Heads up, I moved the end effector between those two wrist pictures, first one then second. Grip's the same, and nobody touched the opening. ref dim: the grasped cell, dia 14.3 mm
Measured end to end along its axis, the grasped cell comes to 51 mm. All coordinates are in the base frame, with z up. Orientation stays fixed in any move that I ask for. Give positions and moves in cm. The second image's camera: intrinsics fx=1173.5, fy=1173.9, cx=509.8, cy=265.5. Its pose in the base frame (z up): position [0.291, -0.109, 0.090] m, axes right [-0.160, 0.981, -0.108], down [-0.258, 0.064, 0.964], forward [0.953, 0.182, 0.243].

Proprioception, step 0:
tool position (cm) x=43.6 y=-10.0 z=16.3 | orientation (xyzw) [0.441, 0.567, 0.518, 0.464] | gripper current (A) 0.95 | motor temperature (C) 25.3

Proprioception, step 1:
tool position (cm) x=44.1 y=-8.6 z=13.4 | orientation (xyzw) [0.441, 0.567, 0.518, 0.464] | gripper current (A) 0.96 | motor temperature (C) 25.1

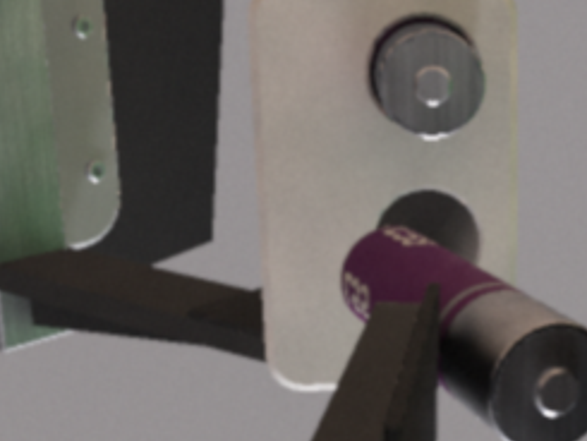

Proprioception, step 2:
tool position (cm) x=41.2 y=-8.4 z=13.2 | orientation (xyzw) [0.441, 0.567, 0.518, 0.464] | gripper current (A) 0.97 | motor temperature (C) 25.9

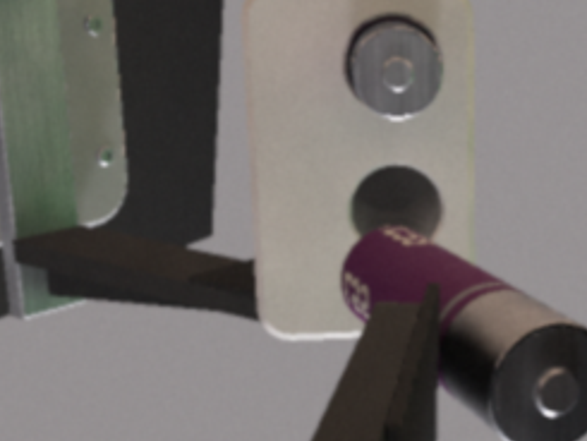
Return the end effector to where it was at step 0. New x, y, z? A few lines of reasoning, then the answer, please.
Now at x=41.2 y=-8.4 z=13.2
Move by x=2.4 y=-1.6 z=3.1
x: 41.2 + 2.4 = 43.6
y: -8.4 - 1.6 = -10.0
z: 13.2 + 3.1 = 16.3
Final answer: x=43.6 y=-10.0 z=16.3
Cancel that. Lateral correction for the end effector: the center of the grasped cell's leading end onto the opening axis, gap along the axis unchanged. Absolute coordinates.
x=41.2 y=-8.1 z=13.2
